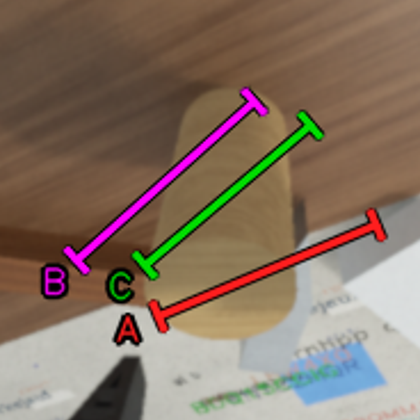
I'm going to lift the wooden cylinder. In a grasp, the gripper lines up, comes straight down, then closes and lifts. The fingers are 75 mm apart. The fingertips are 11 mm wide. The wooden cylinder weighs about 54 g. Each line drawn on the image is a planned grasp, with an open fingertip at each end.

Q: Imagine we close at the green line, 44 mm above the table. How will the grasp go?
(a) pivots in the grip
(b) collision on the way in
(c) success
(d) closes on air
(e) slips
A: c
